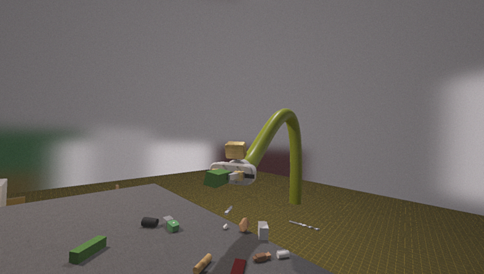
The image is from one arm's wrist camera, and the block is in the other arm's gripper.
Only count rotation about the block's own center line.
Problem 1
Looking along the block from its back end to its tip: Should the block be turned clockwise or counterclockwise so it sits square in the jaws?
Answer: Clockwise
